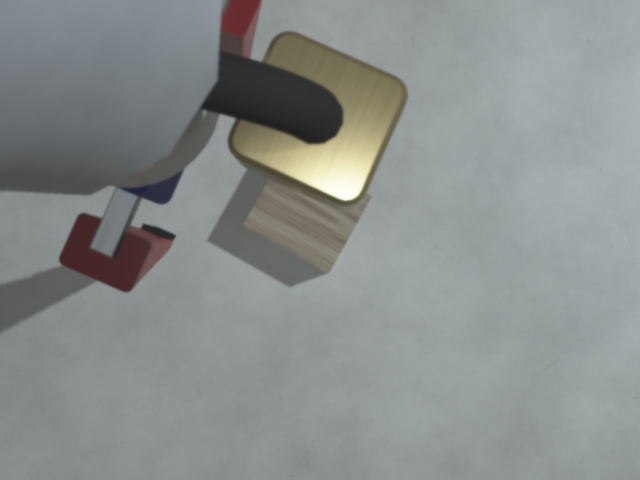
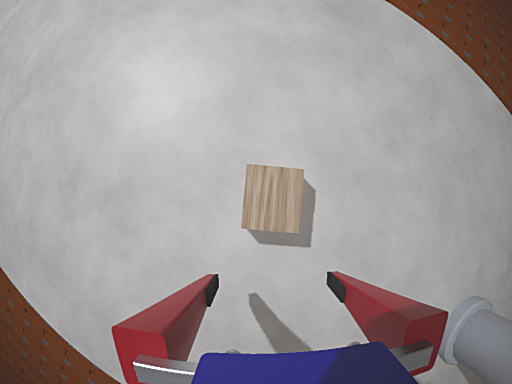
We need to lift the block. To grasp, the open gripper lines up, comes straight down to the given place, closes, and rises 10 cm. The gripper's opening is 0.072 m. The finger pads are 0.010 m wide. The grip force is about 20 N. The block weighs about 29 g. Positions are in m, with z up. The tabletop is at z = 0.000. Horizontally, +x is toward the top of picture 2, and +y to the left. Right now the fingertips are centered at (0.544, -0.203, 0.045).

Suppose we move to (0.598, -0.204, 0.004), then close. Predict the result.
It's held firmly, and lifts cleanly.

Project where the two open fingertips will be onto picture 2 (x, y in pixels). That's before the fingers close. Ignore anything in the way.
(227, 198) and (316, 197)
